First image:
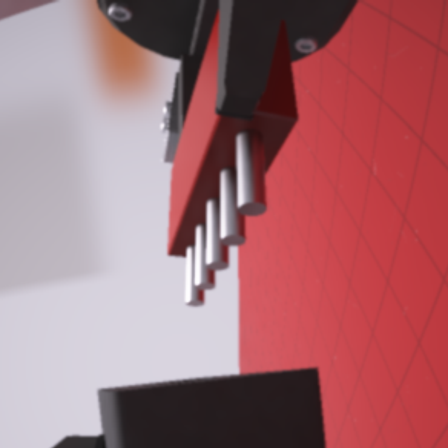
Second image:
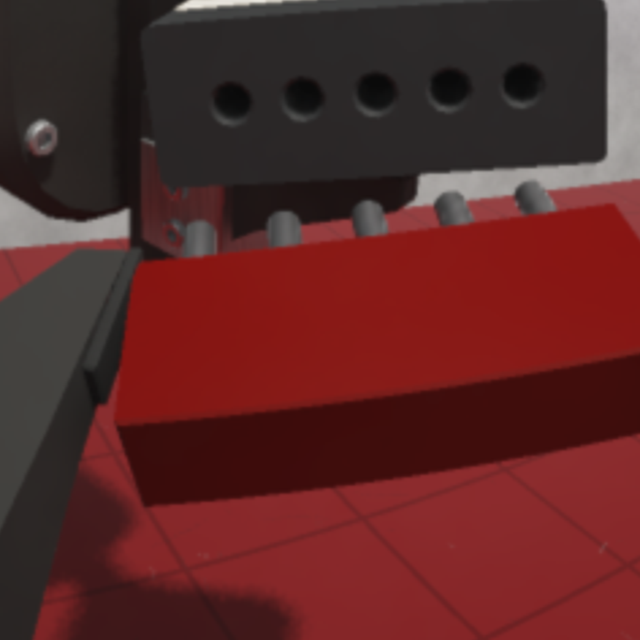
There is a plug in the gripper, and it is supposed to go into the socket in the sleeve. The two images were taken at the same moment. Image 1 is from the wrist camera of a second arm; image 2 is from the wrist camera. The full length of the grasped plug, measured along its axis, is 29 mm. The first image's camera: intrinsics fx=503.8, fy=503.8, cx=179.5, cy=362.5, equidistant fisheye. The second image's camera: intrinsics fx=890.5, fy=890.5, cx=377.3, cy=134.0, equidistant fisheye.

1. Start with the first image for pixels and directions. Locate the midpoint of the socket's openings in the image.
[171, 381]
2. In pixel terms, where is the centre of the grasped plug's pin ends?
[217, 266]
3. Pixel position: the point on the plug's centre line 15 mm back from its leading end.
[218, 175]
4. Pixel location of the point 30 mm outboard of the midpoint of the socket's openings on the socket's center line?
[148, 170]
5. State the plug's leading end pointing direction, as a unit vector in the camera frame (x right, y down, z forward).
[-0.03, 0.97, -0.22]
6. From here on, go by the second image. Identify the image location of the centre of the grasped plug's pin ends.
[367, 215]
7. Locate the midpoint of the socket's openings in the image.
[375, 94]
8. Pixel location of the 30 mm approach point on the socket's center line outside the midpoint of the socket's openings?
[361, 190]
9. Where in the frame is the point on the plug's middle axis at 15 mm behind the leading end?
[392, 310]
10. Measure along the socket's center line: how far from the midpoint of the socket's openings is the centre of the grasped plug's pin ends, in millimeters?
15.0 mm
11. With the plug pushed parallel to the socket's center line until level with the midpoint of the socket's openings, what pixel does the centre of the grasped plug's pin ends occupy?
[373, 164]
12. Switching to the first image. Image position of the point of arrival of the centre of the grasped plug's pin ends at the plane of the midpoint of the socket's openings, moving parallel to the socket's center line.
[231, 374]
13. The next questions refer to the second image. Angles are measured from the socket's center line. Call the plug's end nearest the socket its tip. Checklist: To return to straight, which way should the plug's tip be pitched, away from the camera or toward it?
The tip should be pitched 8.2° away from the camera.
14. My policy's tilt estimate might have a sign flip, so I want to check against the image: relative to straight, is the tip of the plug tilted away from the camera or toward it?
The tip is tilted toward the camera.
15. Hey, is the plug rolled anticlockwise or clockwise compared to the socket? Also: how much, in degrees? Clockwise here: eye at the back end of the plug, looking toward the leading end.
clockwise, 0.5°
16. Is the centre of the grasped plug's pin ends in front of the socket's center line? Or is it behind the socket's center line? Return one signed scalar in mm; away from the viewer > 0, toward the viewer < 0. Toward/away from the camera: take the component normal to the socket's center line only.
8.0
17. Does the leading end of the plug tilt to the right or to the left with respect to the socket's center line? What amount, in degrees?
left, 11.4°
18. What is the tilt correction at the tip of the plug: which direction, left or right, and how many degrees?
Right, 11.4°
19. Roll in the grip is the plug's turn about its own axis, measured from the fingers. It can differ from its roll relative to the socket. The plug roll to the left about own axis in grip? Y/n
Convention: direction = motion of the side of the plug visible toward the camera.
yes
